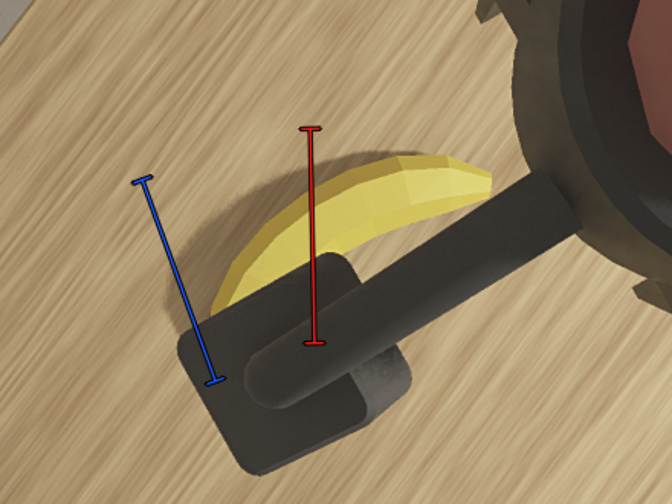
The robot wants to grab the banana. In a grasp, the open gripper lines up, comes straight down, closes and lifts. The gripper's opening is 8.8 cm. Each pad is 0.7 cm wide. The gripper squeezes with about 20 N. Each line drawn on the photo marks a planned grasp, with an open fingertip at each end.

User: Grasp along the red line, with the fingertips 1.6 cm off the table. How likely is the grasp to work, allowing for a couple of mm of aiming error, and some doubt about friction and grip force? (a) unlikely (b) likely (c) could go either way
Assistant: a
